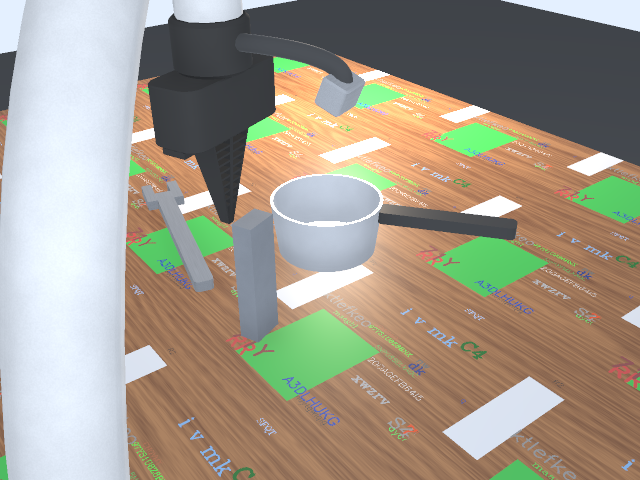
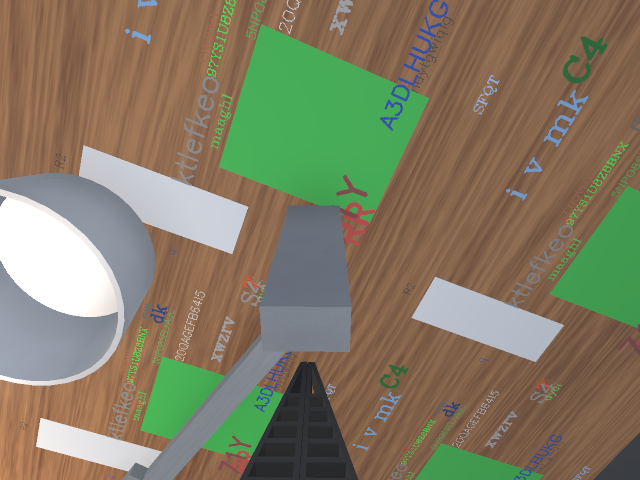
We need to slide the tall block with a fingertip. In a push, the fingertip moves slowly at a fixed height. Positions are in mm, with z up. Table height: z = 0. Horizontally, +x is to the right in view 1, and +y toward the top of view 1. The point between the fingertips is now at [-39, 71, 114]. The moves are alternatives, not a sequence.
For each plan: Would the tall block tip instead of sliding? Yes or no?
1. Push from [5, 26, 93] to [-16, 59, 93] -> Yes
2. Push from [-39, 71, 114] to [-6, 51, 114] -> Yes
